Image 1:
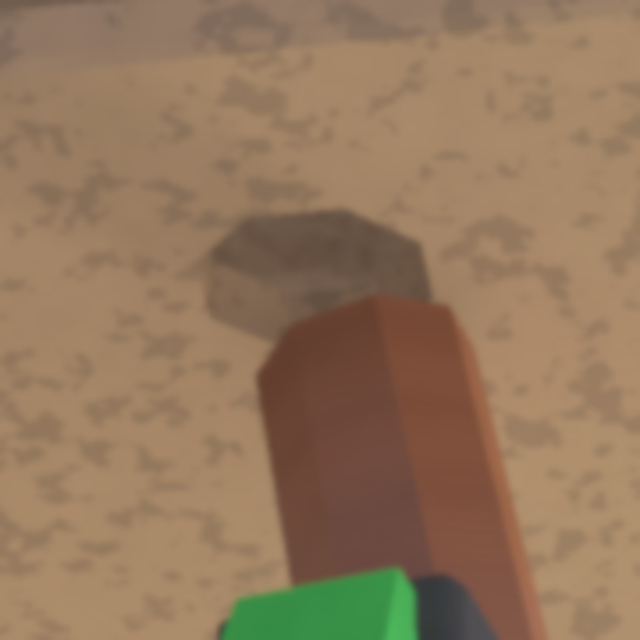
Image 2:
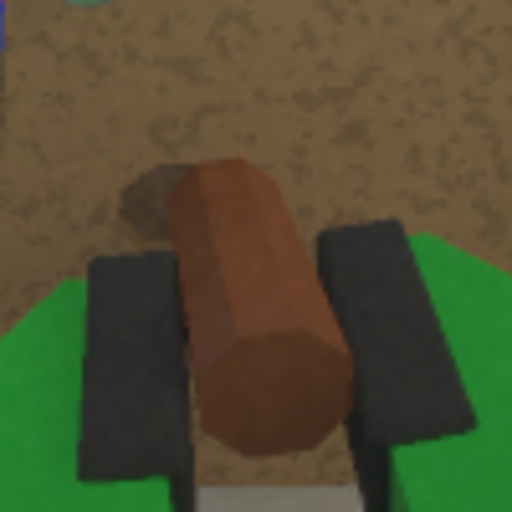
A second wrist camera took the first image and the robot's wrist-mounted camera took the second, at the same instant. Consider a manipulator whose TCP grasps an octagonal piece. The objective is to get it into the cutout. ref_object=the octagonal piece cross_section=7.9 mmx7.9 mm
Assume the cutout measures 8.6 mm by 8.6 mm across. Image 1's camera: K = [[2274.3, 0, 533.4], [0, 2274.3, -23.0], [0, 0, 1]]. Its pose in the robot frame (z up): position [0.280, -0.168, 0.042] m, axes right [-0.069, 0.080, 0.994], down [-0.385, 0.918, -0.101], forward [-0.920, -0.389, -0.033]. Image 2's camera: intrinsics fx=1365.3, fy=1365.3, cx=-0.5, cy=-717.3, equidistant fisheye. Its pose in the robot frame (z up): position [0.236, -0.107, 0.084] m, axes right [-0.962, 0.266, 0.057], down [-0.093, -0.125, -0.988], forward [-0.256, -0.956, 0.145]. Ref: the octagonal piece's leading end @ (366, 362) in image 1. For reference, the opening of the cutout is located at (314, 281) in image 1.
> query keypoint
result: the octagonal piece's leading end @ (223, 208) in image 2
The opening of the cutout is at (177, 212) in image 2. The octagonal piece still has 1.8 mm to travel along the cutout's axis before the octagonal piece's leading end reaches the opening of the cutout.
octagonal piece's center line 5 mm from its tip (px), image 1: (389, 473)
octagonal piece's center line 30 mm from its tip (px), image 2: (274, 388)
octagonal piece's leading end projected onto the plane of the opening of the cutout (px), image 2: (221, 196)
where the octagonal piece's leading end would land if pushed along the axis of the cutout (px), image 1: (365, 323)
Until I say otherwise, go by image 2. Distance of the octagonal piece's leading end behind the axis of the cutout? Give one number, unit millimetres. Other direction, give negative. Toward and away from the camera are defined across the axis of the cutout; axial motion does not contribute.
-0.9
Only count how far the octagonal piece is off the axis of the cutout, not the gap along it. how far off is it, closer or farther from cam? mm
closer, 0.9 mm
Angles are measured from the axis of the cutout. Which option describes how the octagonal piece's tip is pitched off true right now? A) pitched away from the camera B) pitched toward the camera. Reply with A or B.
A
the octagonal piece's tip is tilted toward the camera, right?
no
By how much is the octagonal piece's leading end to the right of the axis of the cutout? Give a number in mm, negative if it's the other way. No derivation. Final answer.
+3.3
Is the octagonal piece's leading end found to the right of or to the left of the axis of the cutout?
right
